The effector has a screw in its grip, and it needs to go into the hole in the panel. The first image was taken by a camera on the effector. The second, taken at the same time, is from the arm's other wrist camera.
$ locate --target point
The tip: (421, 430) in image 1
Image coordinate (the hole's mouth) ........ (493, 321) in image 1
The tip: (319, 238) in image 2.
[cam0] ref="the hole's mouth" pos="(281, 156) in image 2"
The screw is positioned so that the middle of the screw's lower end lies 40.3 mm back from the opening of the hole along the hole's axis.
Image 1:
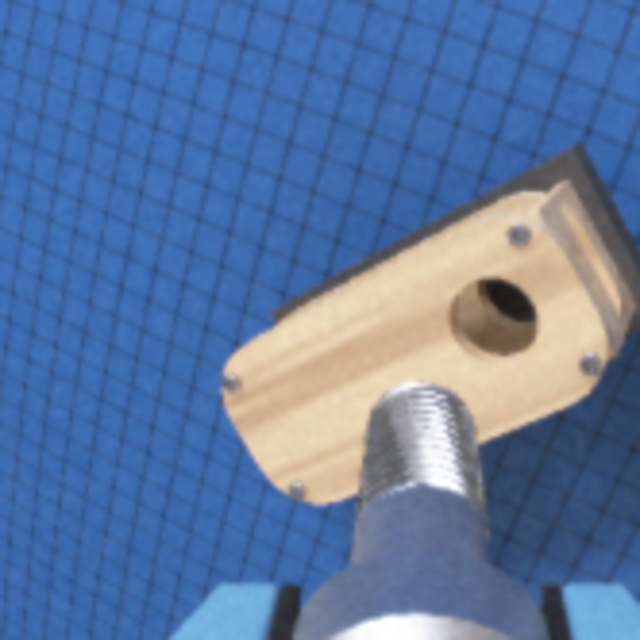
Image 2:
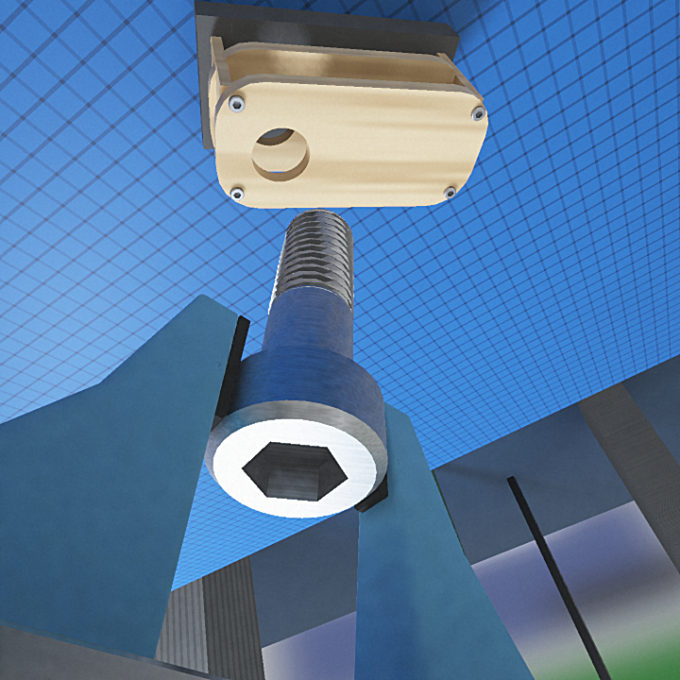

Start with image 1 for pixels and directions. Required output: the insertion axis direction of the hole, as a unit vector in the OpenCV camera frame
[0.32, -0.29, 0.90]
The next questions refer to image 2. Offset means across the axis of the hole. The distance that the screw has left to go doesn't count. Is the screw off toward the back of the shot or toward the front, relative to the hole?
Toward the front
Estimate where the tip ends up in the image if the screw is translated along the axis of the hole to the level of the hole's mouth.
(289, 146)
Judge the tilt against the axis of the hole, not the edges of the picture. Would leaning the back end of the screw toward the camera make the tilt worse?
Yes
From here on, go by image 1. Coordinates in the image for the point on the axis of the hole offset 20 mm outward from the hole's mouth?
(462, 359)
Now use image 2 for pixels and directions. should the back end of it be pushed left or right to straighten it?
right
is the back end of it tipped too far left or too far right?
left
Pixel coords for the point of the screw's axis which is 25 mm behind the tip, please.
(312, 302)
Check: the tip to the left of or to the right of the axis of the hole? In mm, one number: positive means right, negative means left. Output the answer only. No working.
2.9
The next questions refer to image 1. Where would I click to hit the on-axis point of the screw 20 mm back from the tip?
(421, 496)
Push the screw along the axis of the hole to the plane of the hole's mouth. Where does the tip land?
(491, 339)
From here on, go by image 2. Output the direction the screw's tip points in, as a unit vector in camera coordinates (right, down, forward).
[0.02, -0.64, 0.77]
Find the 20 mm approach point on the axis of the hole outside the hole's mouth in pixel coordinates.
(293, 197)
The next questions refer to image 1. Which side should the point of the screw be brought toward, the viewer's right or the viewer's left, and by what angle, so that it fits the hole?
The viewer's right, 18°
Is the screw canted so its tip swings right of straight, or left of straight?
Left
